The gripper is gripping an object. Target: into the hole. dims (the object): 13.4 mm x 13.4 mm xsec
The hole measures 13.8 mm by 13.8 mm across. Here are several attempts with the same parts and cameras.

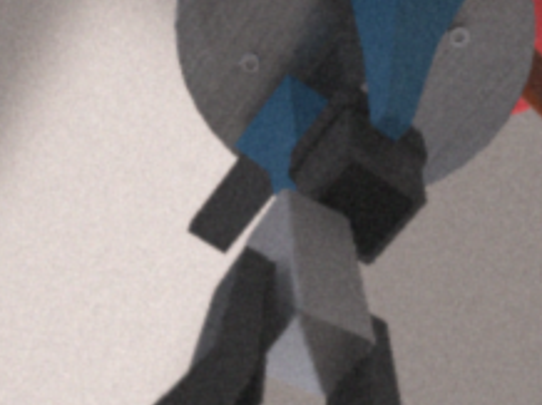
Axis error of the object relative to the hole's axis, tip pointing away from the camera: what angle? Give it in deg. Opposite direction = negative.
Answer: -4.8

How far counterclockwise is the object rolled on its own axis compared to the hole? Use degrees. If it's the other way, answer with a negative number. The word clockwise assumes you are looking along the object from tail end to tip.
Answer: 3.1

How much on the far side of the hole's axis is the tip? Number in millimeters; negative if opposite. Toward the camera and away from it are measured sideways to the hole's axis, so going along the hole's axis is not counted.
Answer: 1

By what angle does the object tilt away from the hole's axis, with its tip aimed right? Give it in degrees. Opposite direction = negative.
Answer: -6.4
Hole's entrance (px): (360, 209)
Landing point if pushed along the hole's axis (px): (297, 213)

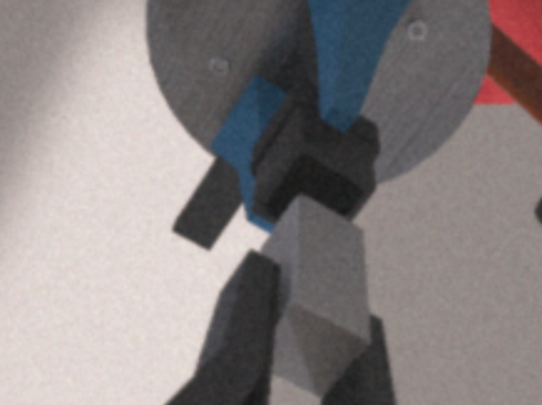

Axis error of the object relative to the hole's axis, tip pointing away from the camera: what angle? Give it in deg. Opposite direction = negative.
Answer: 0.0

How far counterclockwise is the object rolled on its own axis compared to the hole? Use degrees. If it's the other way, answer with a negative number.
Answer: 0.0

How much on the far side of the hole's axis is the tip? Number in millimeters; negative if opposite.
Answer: 0

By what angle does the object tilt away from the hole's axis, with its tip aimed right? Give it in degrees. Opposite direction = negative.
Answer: 0.0
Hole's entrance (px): (313, 199)
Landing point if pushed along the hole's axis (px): (313, 199)
